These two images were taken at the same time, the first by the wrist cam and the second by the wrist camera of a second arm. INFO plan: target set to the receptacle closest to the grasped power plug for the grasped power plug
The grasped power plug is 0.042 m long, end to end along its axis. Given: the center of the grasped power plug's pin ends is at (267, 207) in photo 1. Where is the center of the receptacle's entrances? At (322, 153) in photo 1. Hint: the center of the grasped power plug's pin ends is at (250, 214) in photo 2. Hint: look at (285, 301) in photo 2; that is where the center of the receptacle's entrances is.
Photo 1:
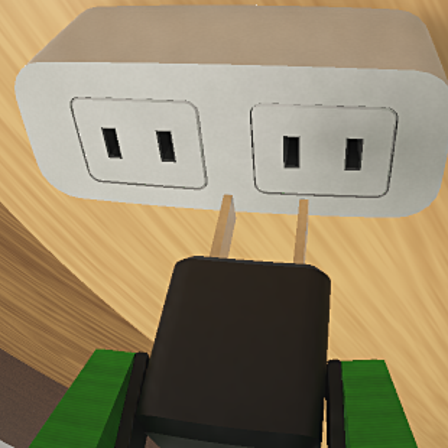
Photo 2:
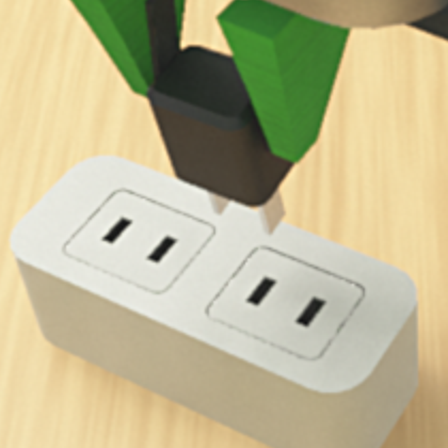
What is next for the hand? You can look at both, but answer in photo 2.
Swing the grasped power plug's back end 4.9° to the right and 5.2° away from the viewer, pivoting on its tip. Shift the grasped power plug 5.0 mm to the right and 8.2 mm toward the viewer. Then guide it straight in.
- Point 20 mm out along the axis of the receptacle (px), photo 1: (319, 223)
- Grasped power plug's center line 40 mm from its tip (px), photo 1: (231, 440)
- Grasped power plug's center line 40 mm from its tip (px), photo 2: (212, 87)
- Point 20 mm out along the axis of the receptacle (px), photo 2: (278, 240)
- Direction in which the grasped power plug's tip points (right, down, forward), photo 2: [0.10, 0.60, 0.79]
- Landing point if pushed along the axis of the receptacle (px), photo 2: (259, 276)
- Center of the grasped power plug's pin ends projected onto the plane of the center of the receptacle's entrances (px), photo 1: (278, 138)
